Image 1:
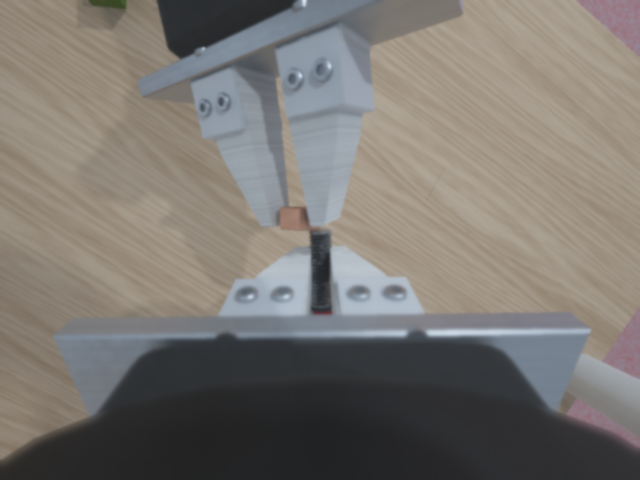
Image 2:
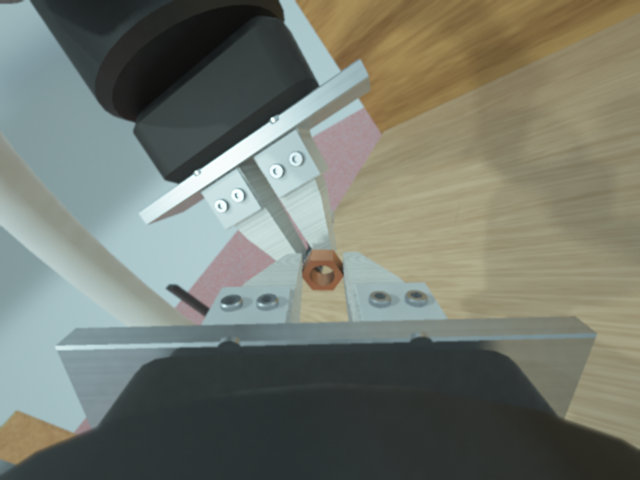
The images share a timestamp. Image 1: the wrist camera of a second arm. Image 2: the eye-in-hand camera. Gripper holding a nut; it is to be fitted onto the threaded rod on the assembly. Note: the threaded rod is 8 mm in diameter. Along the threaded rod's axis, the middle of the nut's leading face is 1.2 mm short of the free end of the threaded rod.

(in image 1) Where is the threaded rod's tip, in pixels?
(320, 230)
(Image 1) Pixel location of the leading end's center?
(300, 228)
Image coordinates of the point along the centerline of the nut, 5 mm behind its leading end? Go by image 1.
(300, 213)
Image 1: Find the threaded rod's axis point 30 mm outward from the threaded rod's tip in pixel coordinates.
(319, 136)
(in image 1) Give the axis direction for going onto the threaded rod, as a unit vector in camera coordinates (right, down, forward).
[0.01, 0.97, 0.23]
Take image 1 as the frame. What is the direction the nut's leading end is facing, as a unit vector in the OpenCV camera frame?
[-0.02, 0.99, 0.15]
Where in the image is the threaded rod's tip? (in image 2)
(311, 273)
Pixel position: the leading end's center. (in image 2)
(323, 264)
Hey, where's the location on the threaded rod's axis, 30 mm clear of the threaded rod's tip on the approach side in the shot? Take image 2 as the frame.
(299, 331)
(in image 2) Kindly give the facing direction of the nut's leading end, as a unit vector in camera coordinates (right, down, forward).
[0.08, -0.52, 0.85]
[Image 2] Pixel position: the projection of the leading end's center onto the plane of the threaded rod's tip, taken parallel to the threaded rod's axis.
(323, 262)
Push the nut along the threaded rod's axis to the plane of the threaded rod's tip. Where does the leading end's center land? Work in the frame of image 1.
(300, 231)
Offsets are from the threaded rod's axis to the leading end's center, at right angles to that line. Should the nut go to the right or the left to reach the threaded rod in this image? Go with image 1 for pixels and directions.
The right
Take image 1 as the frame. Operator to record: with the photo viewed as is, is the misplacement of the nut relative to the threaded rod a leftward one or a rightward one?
Leftward
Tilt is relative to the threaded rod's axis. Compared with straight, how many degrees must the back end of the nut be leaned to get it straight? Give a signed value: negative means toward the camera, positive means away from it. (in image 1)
-4°
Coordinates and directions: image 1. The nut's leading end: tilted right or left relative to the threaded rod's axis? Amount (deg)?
2 degrees left
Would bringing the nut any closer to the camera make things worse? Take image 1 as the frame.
Yes
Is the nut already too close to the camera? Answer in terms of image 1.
Yes
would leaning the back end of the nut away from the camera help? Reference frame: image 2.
no
